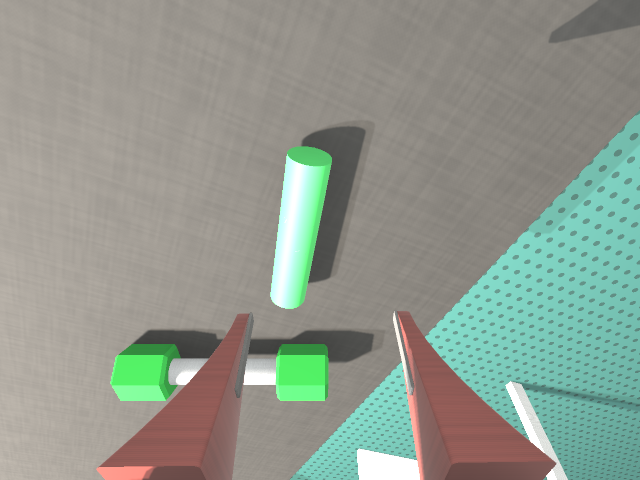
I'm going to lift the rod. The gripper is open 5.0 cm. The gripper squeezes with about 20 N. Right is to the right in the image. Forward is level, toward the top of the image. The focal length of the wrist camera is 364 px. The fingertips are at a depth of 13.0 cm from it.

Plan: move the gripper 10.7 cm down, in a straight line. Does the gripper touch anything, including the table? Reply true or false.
false

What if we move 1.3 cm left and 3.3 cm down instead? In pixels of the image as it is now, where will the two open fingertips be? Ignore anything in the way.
(232, 258) and (349, 256)

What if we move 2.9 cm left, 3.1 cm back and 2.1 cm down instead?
(202, 327) and (313, 326)

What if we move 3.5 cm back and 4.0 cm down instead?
(272, 301) and (371, 300)

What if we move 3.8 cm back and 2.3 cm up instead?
(255, 435) and (391, 433)

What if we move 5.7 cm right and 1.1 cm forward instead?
(416, 293) and (564, 291)

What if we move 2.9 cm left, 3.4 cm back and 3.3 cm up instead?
(165, 458) and (311, 456)

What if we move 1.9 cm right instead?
(306, 316) and (446, 314)
